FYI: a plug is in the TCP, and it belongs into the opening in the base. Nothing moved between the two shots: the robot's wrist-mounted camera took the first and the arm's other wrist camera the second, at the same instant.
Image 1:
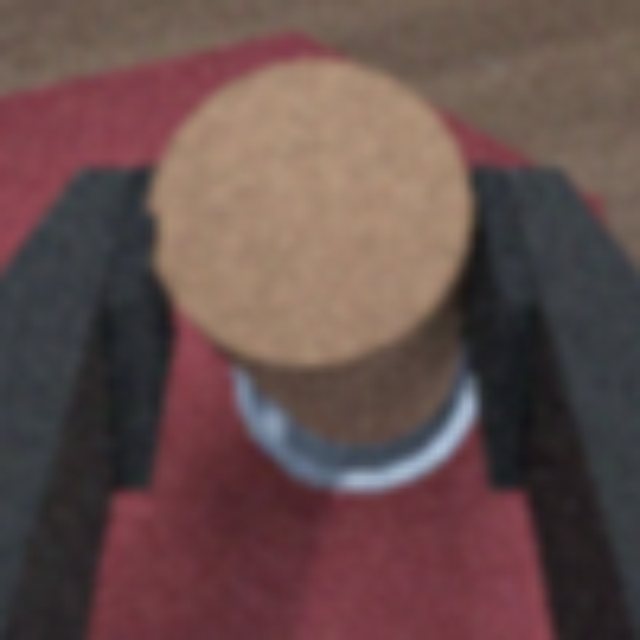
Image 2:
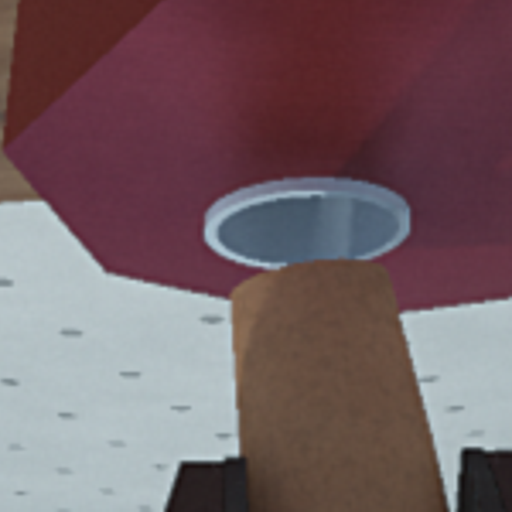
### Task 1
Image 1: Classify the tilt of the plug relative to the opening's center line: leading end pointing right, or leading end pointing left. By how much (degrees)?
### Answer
7° right

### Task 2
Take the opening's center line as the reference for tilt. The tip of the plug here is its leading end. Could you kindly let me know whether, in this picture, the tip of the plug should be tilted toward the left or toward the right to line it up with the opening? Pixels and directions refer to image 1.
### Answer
The tip should be tilted toward the left.
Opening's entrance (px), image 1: [358, 365]
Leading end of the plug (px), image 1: [360, 348]
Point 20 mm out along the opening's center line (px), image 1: [364, 309]
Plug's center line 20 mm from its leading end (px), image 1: [337, 285]
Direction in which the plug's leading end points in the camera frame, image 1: [0.11, 0.41, 0.90]
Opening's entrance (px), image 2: [307, 232]
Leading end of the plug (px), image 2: [309, 289]
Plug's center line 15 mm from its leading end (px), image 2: [330, 414]
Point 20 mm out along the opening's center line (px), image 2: [313, 397]
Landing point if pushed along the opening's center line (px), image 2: [307, 232]
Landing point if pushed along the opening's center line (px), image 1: [358, 366]
